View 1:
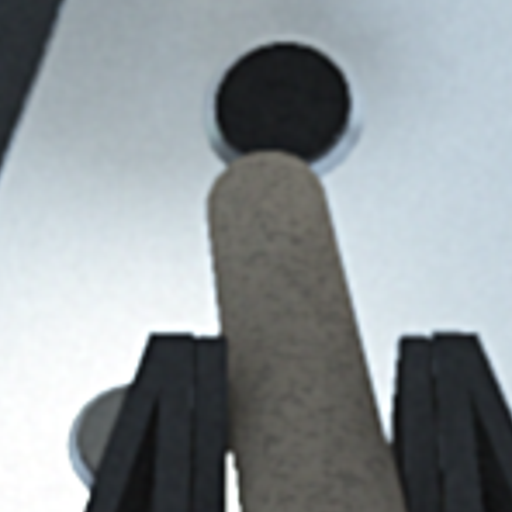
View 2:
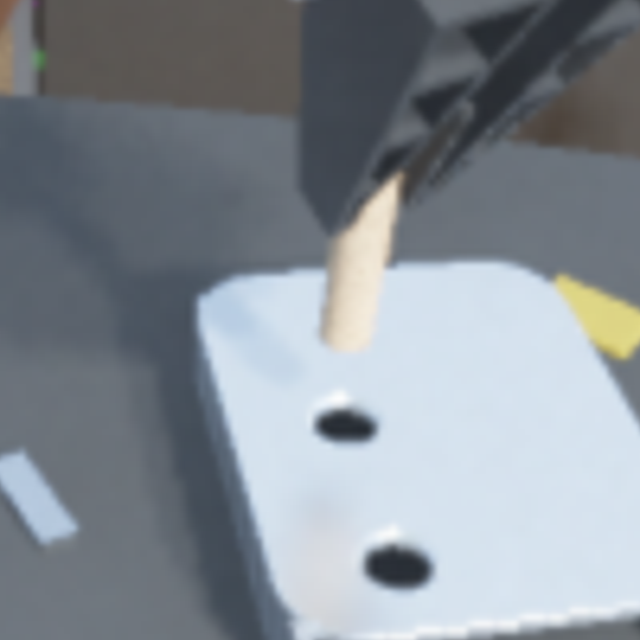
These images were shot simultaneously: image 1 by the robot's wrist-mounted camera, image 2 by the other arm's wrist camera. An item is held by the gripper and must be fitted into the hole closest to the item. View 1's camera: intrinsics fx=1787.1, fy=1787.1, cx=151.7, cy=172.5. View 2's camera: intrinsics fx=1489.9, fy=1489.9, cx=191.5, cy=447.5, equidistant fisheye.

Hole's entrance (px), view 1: (284, 111)
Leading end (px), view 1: (266, 207)
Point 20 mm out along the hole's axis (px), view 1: (300, 183)
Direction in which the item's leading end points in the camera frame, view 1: [-0.02, -0.42, 0.91]
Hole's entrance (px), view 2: (346, 420)
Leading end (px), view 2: (344, 335)
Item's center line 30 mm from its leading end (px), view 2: (362, 219)
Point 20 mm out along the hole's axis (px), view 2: (355, 349)
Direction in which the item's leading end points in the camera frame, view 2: [-0.06, 0.73, 0.68]
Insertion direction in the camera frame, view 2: [-0.03, 0.75, 0.66]
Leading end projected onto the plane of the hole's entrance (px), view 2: (333, 425)
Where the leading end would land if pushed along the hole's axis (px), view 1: (250, 114)

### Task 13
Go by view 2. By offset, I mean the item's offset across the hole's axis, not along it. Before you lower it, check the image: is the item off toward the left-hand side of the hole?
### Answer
Yes

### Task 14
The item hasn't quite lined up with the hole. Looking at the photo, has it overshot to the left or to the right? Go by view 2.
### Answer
It has overshot to the left.

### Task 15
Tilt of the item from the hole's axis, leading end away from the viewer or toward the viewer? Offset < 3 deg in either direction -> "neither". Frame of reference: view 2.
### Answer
neither

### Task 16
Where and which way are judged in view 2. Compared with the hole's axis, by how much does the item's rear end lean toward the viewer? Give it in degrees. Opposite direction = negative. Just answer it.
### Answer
1

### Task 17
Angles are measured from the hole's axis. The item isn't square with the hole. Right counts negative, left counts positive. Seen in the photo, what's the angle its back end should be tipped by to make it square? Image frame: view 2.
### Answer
2°

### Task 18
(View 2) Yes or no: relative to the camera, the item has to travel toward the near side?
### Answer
No

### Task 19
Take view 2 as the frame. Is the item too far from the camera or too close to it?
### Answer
Too close to the camera, by 2.5 mm.
